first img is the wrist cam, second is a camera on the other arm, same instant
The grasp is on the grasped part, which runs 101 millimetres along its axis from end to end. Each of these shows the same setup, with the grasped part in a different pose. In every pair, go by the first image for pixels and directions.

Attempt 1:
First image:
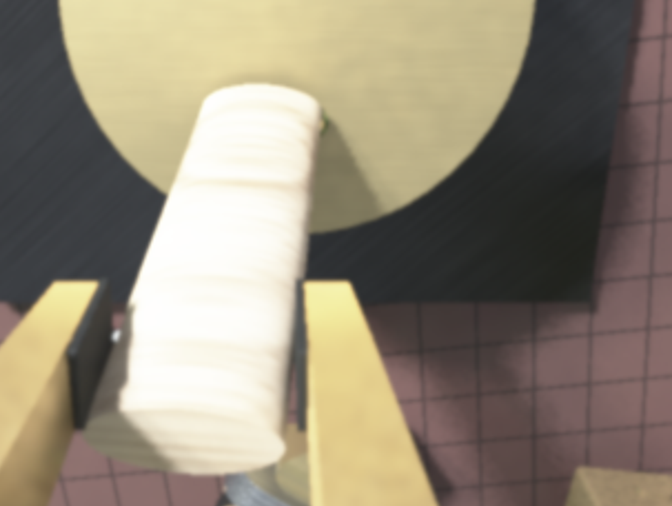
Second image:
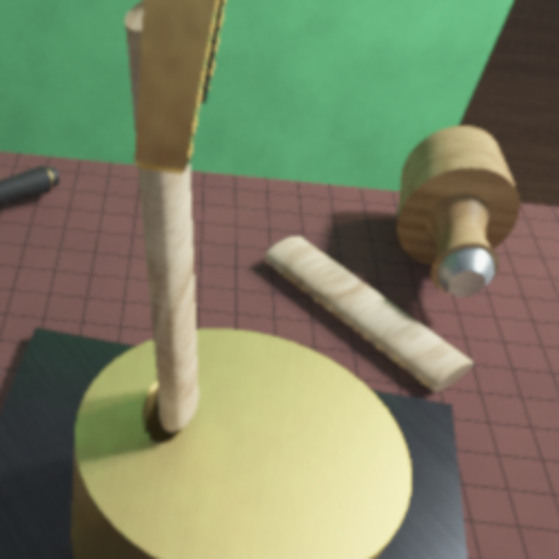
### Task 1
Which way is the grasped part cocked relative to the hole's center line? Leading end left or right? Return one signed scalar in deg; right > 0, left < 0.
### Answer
5
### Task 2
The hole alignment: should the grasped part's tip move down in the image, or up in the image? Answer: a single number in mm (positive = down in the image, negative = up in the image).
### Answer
3.5
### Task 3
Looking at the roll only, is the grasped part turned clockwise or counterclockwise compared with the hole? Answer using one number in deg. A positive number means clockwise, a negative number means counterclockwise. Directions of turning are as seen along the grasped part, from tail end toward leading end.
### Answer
1
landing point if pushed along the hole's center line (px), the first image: (262, 106)

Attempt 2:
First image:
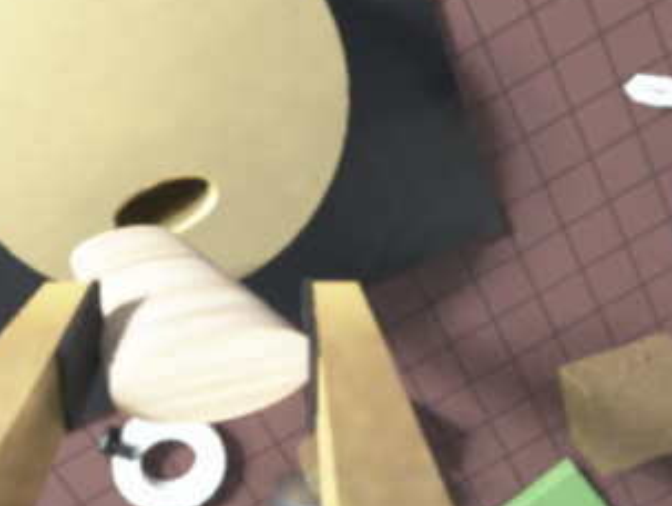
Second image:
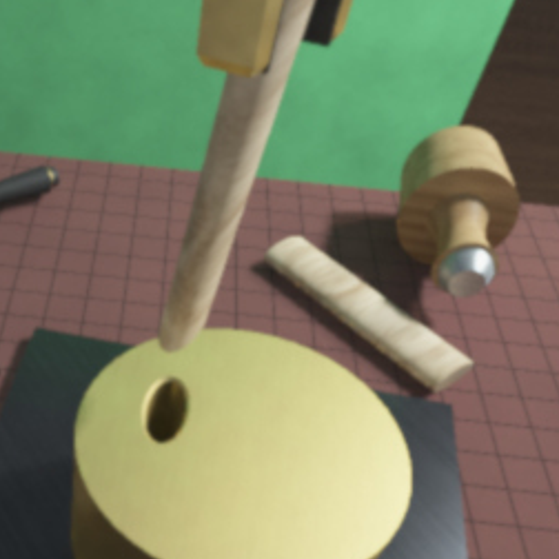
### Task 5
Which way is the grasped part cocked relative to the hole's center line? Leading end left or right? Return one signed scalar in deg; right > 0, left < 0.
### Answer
-5
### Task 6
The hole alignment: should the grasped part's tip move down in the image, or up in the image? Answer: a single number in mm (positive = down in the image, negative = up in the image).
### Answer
-3.6
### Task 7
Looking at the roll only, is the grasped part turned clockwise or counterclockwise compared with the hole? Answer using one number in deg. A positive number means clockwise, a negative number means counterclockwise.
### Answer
15
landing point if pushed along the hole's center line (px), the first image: (126, 223)

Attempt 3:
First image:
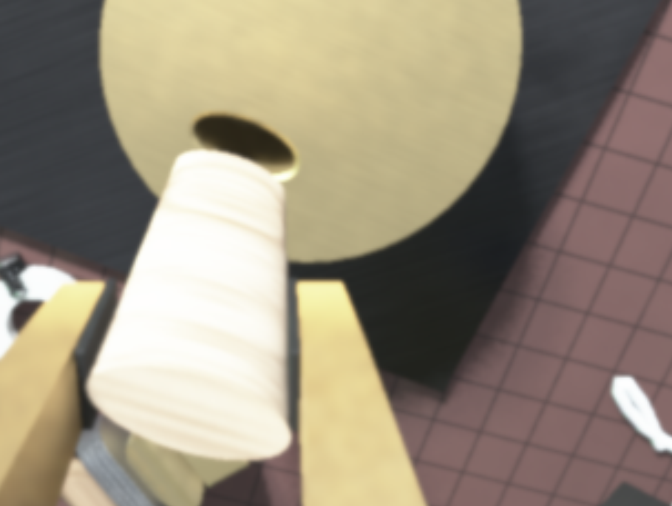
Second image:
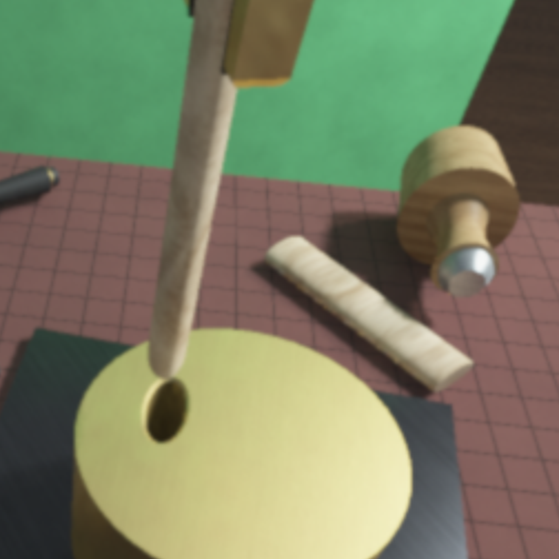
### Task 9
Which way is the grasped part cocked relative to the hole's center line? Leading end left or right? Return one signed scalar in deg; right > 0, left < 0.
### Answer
0
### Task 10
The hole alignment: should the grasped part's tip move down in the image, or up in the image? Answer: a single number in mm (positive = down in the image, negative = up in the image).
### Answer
-2.1
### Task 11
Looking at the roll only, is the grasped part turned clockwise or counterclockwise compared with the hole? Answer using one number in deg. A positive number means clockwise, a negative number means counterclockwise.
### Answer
-3
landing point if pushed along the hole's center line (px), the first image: (235, 154)

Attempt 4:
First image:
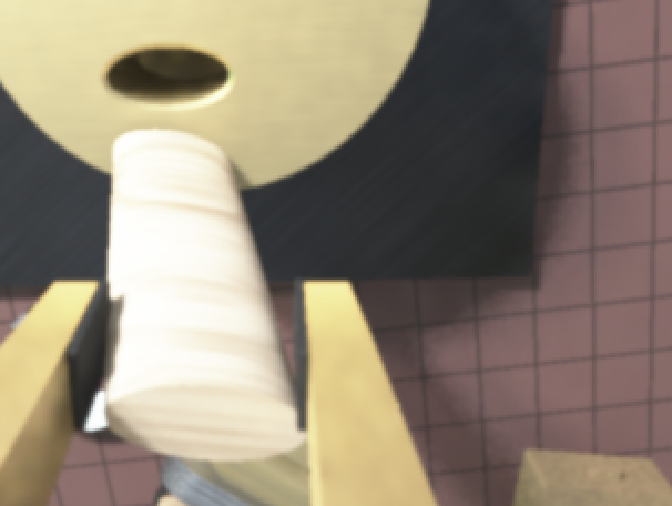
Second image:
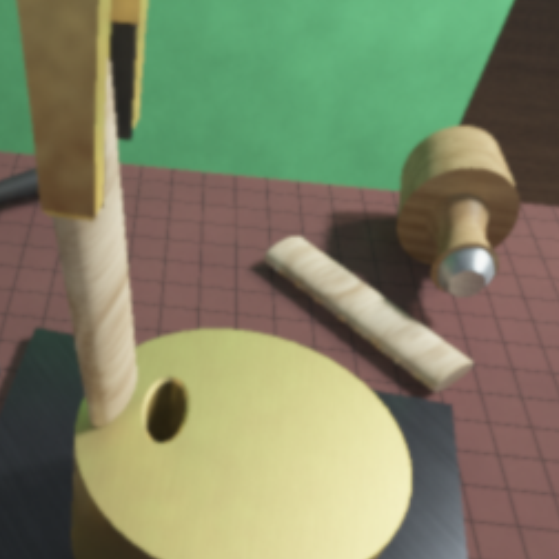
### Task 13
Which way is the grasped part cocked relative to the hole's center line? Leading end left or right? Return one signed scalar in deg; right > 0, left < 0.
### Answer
-8
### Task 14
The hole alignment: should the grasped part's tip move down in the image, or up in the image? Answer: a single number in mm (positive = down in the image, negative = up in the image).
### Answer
-16.1
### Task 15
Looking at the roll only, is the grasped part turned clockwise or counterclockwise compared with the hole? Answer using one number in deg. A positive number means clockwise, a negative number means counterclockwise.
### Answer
13
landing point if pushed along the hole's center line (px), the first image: (173, 153)

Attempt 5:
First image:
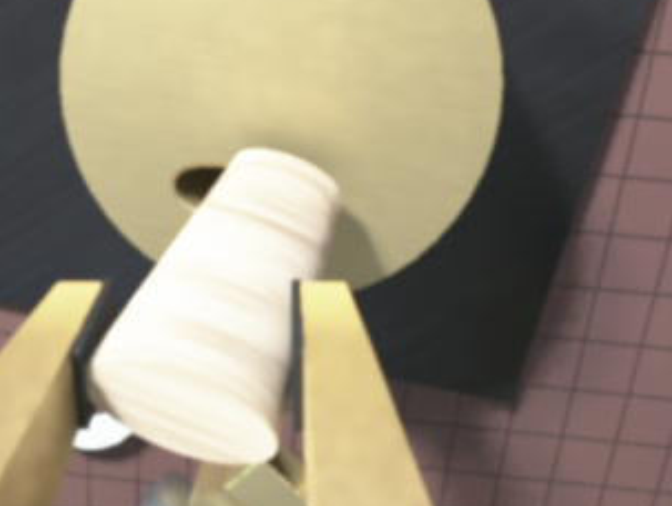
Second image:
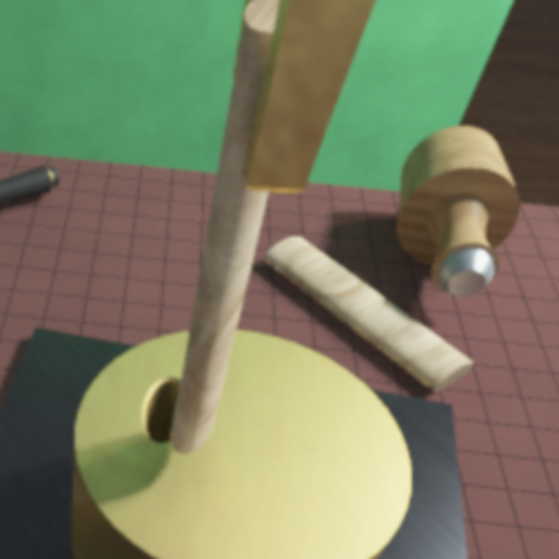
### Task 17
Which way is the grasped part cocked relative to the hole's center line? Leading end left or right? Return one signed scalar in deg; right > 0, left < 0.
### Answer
4
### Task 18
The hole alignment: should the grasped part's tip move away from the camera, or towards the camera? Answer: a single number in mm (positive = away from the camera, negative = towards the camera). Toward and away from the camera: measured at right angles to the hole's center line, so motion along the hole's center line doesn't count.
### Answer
9.9
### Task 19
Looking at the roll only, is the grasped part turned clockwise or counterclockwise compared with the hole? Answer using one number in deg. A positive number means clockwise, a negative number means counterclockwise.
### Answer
10
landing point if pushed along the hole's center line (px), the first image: (290, 169)
